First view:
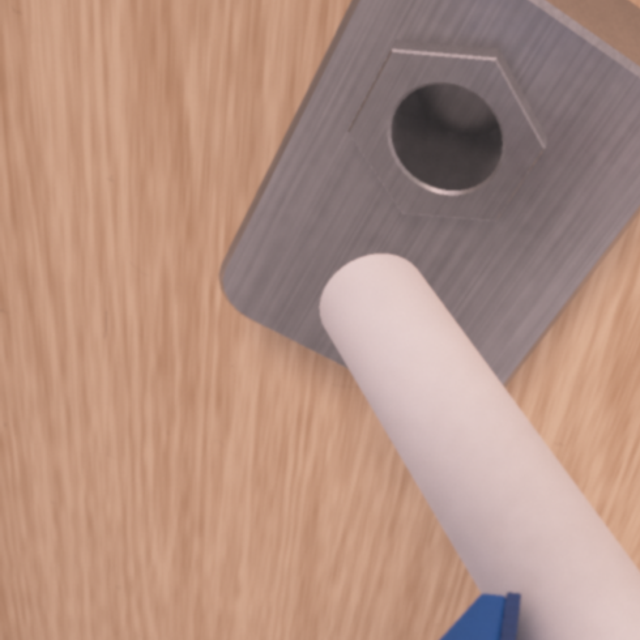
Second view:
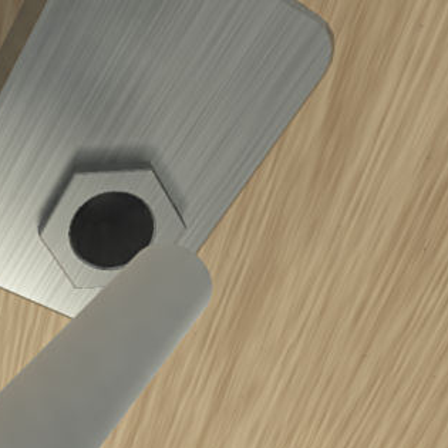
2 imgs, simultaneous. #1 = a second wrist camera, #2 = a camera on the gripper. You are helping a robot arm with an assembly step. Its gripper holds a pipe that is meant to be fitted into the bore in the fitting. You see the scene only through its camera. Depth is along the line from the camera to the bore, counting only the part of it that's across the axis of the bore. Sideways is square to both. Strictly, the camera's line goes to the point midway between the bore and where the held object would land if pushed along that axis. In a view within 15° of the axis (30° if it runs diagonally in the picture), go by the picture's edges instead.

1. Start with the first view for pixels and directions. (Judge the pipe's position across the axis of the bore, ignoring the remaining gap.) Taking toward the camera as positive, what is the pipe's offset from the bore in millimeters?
-10.6 mm
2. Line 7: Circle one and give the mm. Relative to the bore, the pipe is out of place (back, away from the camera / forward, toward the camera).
Back, away from the camera, 10.6 mm
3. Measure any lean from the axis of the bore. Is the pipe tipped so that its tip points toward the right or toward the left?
Its tip points toward the left.
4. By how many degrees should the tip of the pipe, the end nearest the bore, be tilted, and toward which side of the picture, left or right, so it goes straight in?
30° to the right
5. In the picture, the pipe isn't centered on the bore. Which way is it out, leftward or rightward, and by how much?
Leftward, 2.3 mm
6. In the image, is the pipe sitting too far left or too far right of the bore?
Left
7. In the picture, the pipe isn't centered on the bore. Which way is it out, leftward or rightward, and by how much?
Leftward, 2.3 mm
